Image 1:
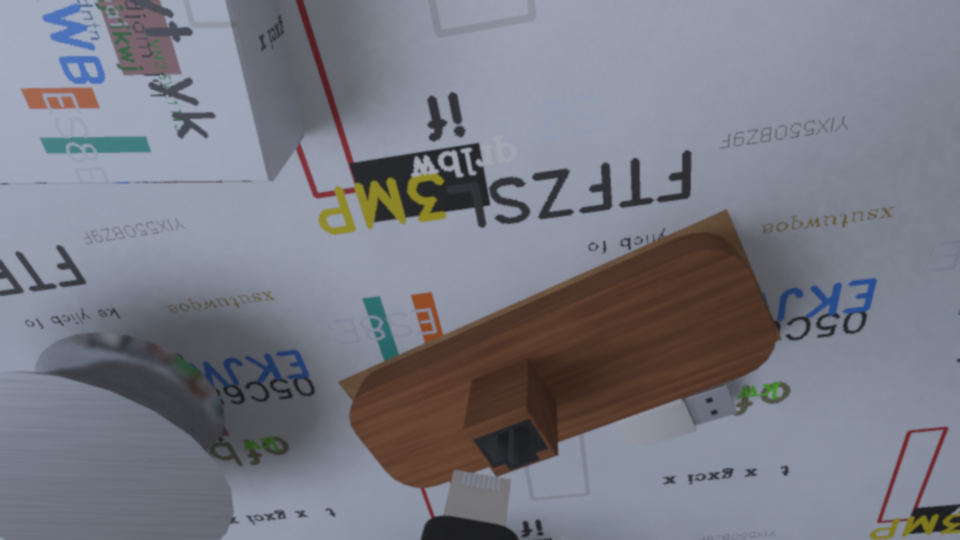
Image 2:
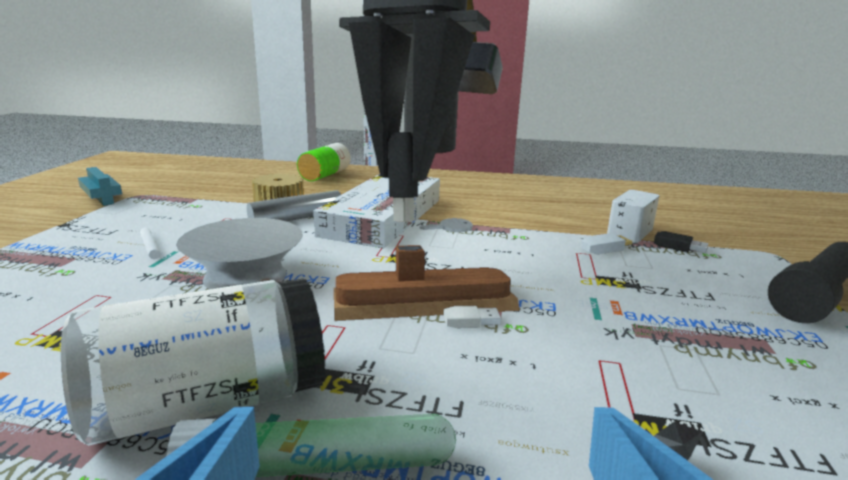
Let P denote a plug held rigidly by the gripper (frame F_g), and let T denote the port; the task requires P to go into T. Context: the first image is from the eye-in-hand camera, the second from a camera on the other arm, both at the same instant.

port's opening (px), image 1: [510, 444]
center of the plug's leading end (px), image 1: [481, 486]
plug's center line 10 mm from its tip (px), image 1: [474, 524]
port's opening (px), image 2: [409, 247]
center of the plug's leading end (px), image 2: [403, 221]
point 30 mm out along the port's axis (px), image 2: [409, 200]
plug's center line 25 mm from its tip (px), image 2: [403, 181]
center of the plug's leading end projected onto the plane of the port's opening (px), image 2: [403, 246]
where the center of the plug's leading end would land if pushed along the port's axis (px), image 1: [487, 431]

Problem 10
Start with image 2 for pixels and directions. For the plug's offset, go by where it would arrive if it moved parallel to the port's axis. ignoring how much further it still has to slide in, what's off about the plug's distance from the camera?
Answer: it's too far

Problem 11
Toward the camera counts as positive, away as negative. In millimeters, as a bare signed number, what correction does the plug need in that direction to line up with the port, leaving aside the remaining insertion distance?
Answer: 5

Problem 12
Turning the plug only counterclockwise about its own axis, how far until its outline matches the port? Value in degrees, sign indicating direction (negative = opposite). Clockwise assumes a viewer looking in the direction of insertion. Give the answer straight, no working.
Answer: 35

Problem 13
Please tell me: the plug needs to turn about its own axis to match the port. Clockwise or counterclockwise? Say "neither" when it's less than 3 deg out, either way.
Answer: counterclockwise

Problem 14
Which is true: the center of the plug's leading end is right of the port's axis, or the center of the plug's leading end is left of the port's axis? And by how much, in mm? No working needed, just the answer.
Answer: 4 mm left

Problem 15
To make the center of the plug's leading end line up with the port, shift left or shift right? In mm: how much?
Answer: 4 mm right

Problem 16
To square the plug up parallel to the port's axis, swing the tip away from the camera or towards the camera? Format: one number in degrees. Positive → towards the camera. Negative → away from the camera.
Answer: -4

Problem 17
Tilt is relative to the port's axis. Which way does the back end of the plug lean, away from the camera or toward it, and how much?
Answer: Away from the camera, 4 degrees.

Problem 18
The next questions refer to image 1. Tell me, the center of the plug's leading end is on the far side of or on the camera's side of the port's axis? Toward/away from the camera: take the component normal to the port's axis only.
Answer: camera's side

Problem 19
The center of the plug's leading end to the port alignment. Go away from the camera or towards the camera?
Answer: away
